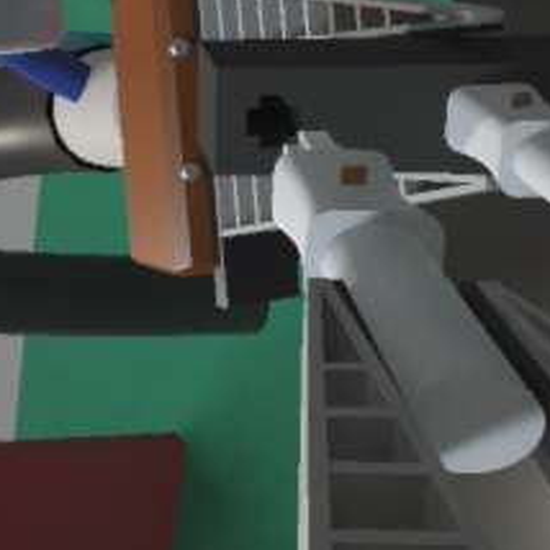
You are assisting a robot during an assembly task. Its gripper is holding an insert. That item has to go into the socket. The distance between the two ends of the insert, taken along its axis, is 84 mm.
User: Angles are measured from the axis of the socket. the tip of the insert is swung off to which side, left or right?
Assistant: right

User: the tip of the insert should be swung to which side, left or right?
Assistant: left

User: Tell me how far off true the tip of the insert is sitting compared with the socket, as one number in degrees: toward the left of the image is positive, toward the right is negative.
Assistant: -2°

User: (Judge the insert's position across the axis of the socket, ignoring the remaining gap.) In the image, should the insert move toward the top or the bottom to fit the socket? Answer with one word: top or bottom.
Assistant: bottom
